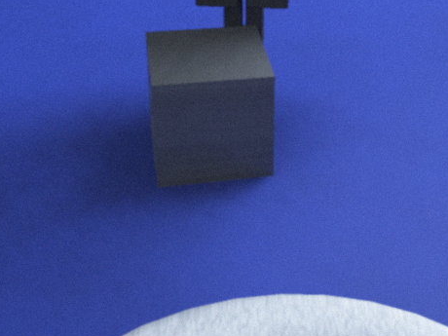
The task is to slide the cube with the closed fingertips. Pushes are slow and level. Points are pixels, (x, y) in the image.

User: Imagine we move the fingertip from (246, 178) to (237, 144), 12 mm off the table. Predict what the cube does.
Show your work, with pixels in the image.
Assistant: In the image, it goes mostly up.
The center of mass is at (208, 103). Projected to the push's height, it's at (209, 126).
The push's line passes right of the center of mass.
Pushing up, right of the center of mass, turns it counterclockwise.
Answer: It slides, and turns counterclockwise by about 5° (seen from above).
